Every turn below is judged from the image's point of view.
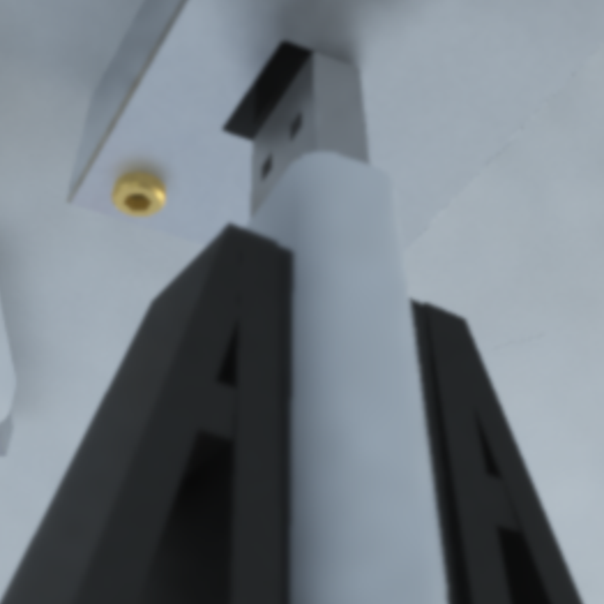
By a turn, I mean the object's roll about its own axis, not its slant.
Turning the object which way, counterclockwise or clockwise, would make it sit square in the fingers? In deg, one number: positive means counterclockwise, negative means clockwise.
-7
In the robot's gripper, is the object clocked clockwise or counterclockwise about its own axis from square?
counterclockwise
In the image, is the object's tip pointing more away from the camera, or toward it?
away
